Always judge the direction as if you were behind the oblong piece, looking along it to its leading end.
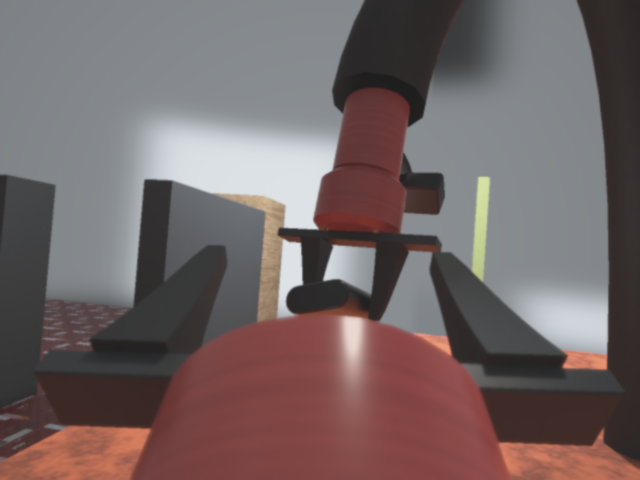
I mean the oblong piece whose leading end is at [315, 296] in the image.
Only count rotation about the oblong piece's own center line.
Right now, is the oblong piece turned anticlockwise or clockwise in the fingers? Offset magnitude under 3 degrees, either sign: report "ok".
clockwise
